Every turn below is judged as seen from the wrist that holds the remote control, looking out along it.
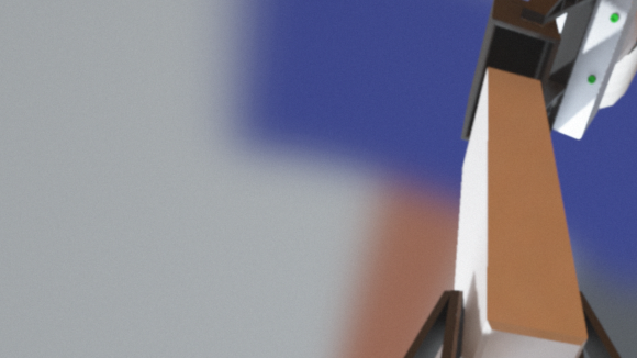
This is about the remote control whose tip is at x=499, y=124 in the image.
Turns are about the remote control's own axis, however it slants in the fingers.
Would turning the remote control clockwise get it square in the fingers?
No
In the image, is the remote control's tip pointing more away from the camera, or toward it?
Away
